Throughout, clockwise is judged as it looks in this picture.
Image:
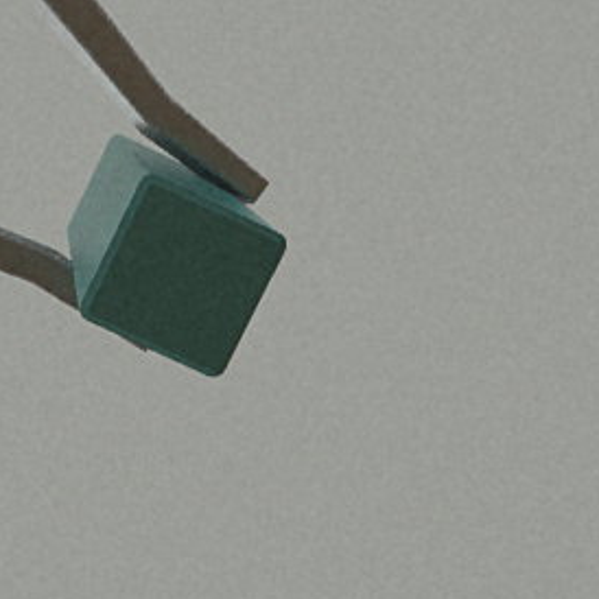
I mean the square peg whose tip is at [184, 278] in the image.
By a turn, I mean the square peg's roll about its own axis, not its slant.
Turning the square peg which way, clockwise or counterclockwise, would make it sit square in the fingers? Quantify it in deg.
Clockwise, 11 degrees

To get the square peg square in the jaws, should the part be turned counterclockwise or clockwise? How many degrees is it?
Clockwise, 11 degrees
